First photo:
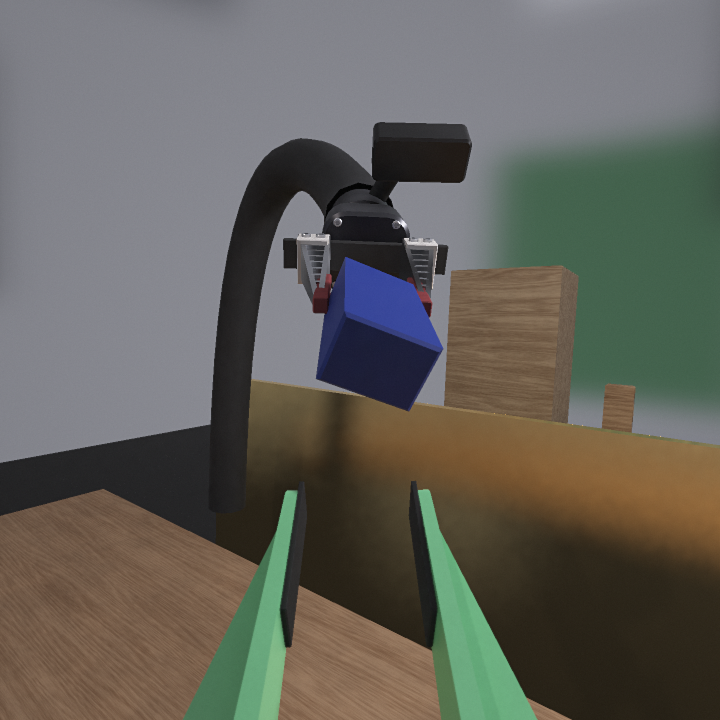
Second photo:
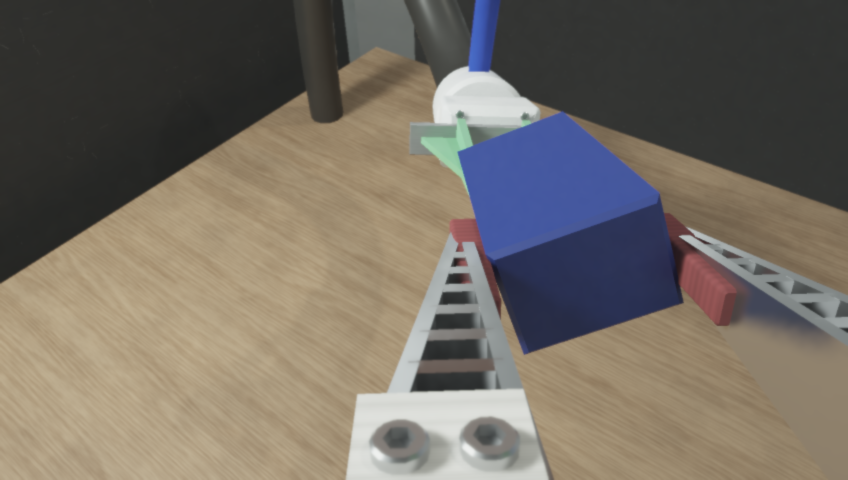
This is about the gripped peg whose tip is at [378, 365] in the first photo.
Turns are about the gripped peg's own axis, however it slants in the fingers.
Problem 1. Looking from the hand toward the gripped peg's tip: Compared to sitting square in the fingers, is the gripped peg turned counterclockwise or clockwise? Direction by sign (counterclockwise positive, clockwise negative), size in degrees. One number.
+20
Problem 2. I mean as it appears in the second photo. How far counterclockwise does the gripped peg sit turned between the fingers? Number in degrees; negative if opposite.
+20
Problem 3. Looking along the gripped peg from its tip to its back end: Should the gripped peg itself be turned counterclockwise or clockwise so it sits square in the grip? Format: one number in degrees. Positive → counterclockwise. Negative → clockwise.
+20
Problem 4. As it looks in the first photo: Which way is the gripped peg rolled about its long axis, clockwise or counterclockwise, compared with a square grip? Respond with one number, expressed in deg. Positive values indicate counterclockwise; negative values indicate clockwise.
-20
